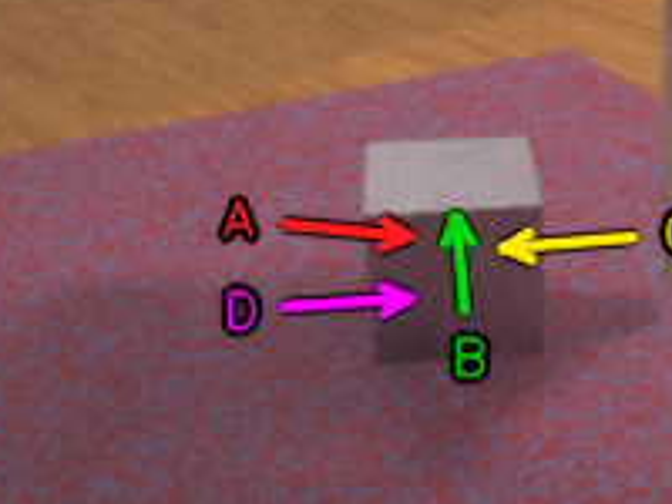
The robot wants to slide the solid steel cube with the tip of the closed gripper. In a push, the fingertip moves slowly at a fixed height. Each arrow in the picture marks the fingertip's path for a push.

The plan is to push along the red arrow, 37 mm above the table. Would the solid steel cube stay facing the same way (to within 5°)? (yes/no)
no
